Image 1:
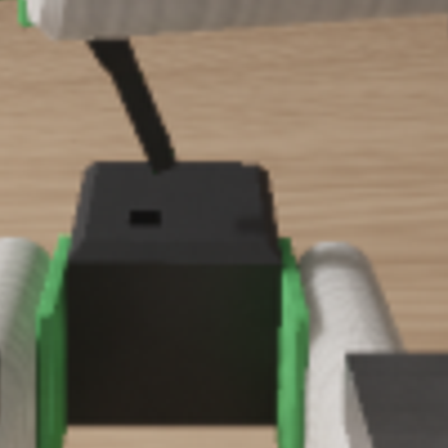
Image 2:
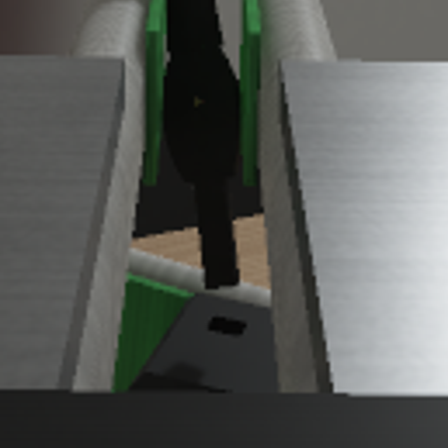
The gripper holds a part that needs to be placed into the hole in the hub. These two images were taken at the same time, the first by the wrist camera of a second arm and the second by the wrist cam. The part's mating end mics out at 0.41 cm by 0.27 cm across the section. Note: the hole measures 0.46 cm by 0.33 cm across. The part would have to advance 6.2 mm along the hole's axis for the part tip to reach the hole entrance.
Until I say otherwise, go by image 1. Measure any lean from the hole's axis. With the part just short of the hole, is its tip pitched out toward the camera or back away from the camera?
Back away from the camera
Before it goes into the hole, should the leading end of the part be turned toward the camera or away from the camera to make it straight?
toward
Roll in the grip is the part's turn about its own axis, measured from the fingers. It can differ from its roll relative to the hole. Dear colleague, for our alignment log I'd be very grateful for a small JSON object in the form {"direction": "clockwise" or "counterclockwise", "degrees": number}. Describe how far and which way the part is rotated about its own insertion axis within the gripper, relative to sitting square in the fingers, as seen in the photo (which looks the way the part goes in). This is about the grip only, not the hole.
{"direction": "clockwise", "degrees": 14}
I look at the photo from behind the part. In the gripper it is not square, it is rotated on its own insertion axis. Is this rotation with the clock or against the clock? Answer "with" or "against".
with
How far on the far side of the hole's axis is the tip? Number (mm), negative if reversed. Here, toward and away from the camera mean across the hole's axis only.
0
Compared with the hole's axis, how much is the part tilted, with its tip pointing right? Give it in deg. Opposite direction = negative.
20
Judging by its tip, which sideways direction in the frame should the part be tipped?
Left
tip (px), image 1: [163, 160]
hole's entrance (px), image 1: [145, 218]
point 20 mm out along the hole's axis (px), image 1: [148, 26]
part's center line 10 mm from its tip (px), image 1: [129, 80]
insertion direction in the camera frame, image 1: [-0.03, 0.98, 0.21]
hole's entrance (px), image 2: [226, 326]
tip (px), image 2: [222, 286]
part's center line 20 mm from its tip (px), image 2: [203, 120]
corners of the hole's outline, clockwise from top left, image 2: [213, 315], [248, 322], [240, 337], [205, 329]
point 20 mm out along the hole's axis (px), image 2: [230, 176]
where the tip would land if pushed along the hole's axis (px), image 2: [221, 333]
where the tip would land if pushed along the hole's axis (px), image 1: [162, 218]
